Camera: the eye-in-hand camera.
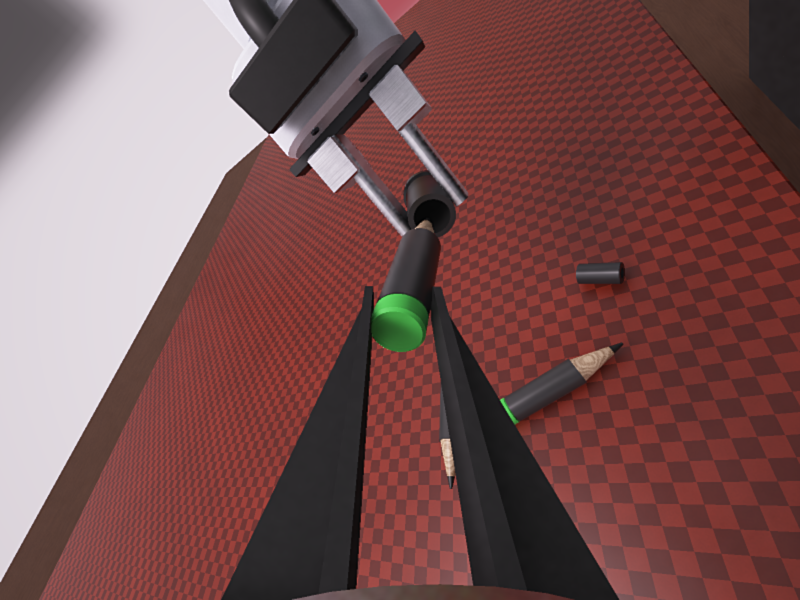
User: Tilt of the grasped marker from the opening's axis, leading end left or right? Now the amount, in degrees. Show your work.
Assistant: Leading end at (427, 219)
50 mm back along its center line: (414, 266)
If it were straight, that would be at (437, 268)
The difference has a component of 22.1 px left
At about 2.43 px/mm, that's 22.1 / 2.43 = 9.1 mm
Its tail end leans asin(9.1 / 50) = 10° that way, so its leading end points right
=> Right, 10°
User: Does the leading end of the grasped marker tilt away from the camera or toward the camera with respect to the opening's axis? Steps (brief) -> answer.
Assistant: Leading end at (427, 219)
50 mm back along its center line: (414, 266)
If it were straight, that would be at (437, 268)
The difference has a component of 6.2 px toward the camera
At about 2.06 px/mm, that's 6.2 / 2.06 = 3.0 mm
Its tail end leans asin(3.0 / 50) = 3° that way, so its leading end points away from the camera
=> Away
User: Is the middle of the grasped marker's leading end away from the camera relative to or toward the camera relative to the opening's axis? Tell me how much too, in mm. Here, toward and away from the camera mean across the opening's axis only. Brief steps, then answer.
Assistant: Leading end at (427, 219), opening at (432, 217)
Gap along the axis ≈ 4.6 mm
Pushed straight in, it lands at (427, 215)
Its miss has a component of 2.2 px toward the camera
Scale that way ≈ 1.74 px/mm
Offset = 2.2 / 1.74 = 1.3 mm
=> Toward, 1.3 mm
